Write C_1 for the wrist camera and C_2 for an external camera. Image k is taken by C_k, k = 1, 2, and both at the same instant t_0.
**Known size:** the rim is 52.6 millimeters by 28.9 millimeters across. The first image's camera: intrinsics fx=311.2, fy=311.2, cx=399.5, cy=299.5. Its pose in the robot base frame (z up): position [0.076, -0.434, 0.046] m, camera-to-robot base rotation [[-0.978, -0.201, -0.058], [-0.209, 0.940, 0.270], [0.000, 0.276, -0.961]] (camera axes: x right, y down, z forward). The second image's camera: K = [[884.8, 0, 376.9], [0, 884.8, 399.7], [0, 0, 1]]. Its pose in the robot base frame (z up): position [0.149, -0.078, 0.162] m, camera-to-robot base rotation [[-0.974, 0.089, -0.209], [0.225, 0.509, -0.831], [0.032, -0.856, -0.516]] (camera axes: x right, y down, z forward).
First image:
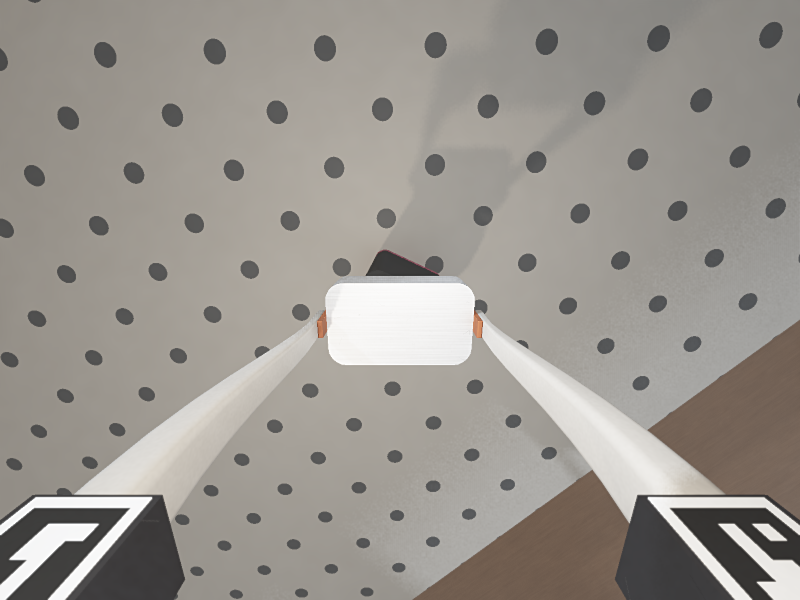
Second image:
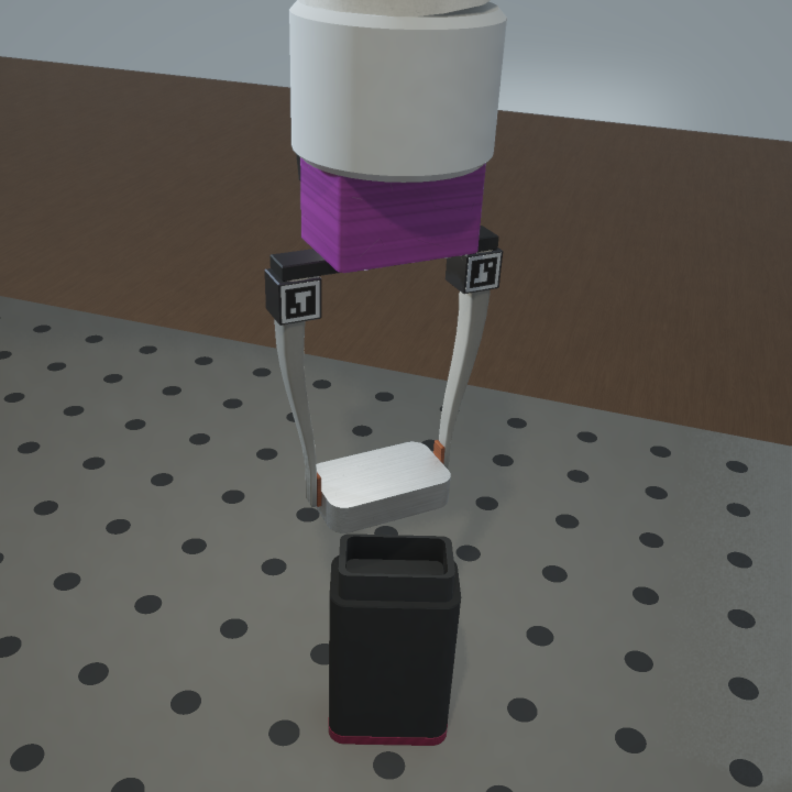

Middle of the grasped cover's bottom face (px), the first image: [399, 314]
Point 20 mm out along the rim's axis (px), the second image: [398, 521]
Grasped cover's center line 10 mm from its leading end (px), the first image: [399, 322]
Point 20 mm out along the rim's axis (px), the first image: [406, 340]
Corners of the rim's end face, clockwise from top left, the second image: [340, 533], [451, 536], [455, 578], [338, 575]
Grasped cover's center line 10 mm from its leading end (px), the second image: [380, 480]
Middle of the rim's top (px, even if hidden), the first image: [405, 325]
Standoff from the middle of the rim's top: 23.8 mm
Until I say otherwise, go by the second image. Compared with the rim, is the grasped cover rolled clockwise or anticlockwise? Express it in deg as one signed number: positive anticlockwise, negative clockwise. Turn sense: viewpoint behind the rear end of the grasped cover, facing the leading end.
25
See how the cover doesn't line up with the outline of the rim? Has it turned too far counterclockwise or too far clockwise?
counterclockwise
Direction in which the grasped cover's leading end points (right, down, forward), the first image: [0.00, -0.28, 0.96]
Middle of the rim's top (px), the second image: [396, 555]
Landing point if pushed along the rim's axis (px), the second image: [377, 538]
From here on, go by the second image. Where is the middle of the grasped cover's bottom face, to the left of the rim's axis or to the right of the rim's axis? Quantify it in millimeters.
9.1 mm left
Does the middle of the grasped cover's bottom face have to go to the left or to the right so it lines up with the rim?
Right
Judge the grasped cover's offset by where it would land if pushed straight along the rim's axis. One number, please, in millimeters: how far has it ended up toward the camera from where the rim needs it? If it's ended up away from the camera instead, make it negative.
-11.1 mm
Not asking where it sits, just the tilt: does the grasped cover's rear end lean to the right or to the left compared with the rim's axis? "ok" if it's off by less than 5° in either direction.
ok
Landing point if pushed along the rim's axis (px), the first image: [399, 299]
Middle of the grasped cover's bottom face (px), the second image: [379, 498]
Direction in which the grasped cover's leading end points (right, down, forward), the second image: [-0.03, 0.86, 0.52]
